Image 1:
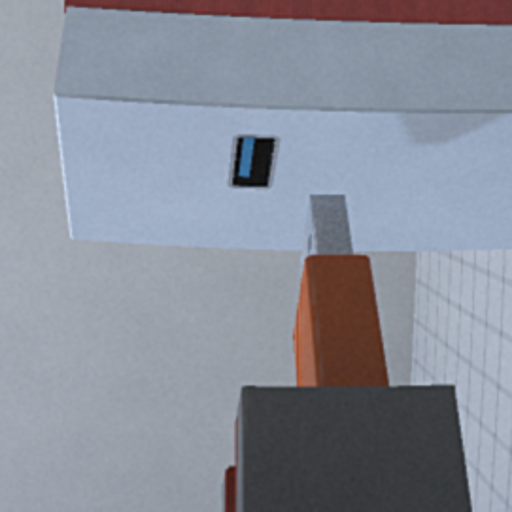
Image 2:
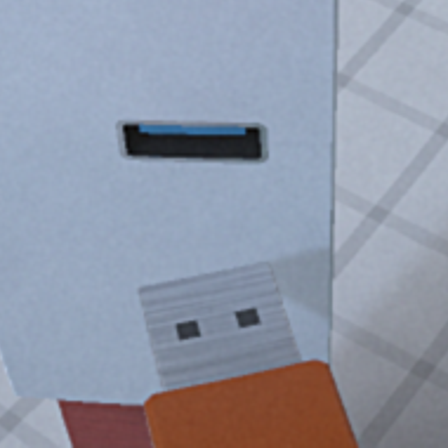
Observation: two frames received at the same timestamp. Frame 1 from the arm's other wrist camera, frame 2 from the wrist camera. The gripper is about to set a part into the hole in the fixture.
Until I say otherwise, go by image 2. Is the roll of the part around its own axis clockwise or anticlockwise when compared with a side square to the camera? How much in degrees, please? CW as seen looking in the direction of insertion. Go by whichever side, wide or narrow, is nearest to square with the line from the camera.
5° clockwise
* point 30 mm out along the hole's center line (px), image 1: [253, 370]
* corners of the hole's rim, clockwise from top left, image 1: [237, 136], [276, 137], [267, 187], [231, 185]
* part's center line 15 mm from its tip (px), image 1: [332, 314]
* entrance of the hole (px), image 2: [192, 142]
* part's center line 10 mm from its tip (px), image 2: [231, 376]
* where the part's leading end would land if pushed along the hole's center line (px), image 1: [319, 160]
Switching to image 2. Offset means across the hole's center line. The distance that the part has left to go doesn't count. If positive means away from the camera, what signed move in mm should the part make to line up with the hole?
-8.5 mm
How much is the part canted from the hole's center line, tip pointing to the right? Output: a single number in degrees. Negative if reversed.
-16
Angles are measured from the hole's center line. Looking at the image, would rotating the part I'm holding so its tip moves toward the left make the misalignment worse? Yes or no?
Yes
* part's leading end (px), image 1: [322, 226]
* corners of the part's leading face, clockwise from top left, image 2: [136, 285], [268, 259], [269, 284], [141, 310]
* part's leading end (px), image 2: [204, 285]
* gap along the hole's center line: 10.3 mm
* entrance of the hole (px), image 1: [253, 162]
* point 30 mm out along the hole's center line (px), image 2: [169, 432]
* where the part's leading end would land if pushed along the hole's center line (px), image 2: [210, 197]
